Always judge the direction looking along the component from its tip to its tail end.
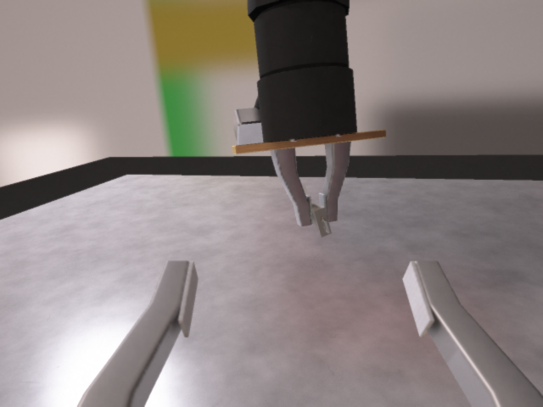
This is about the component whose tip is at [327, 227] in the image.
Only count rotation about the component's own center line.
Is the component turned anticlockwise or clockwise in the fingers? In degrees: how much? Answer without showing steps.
15° anticlockwise
